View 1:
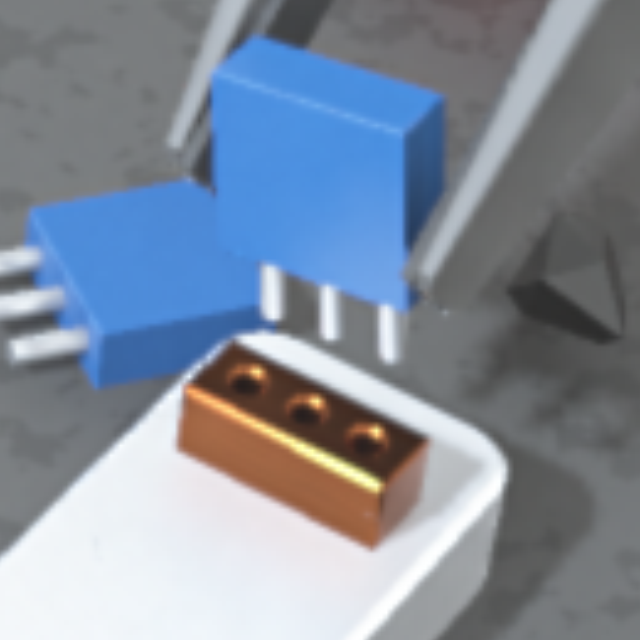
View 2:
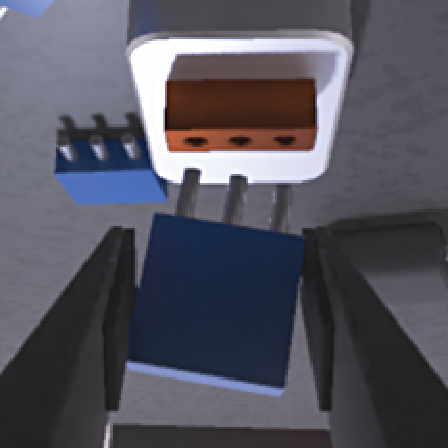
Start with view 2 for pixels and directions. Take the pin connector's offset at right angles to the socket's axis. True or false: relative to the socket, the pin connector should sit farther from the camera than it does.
True
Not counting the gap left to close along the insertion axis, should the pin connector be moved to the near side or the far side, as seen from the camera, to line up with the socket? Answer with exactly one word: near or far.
far
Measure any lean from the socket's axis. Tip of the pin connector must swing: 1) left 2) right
1
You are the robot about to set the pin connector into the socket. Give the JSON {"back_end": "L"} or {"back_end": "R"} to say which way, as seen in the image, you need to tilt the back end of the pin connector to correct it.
{"back_end": "R"}
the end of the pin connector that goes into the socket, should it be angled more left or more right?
left
